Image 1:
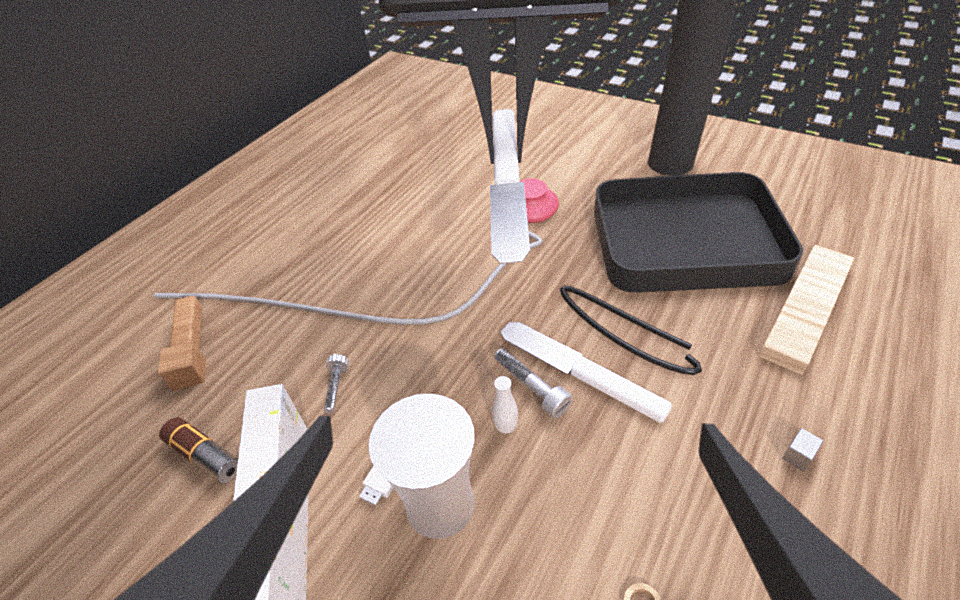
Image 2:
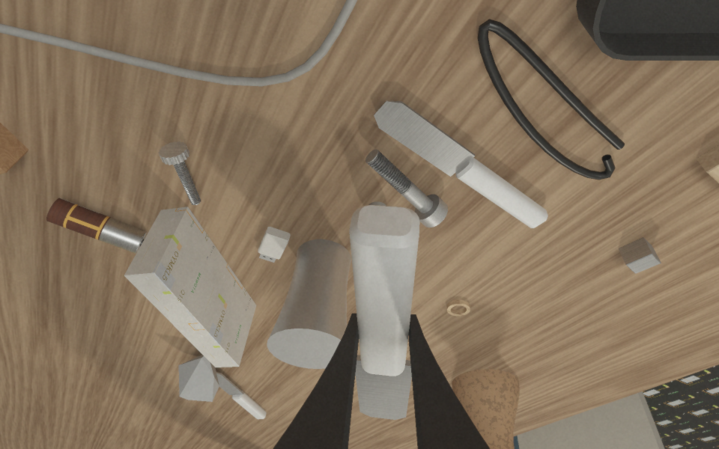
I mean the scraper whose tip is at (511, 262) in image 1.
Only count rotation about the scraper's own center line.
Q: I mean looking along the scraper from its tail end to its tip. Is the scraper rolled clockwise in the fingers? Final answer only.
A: Yes
